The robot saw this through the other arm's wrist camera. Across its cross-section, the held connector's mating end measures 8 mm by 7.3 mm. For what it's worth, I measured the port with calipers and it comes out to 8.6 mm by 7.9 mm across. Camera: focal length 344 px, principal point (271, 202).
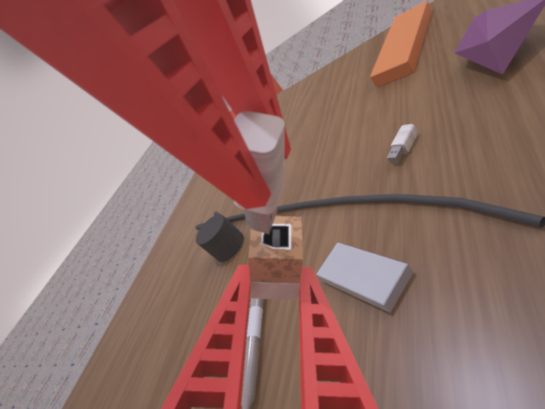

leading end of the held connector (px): (261, 220)
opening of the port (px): (276, 236)
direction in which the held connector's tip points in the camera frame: [0.02, 0.61, 0.79]
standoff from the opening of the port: 5.9 mm
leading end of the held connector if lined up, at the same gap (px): (276, 223)
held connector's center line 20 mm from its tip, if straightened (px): (260, 168)
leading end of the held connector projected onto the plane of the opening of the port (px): (261, 233)
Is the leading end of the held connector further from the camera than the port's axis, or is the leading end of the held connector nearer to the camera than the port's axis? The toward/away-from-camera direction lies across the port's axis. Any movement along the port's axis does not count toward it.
further
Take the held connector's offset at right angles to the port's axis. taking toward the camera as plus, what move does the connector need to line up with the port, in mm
+1.1 mm
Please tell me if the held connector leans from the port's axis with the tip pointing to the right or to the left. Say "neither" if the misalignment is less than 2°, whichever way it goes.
neither
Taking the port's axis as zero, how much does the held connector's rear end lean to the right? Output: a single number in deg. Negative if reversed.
-1
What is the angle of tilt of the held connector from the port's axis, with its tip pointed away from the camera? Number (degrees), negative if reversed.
7
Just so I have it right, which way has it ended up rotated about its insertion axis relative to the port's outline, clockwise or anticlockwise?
Clockwise
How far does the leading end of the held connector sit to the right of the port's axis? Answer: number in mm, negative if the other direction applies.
-4.5
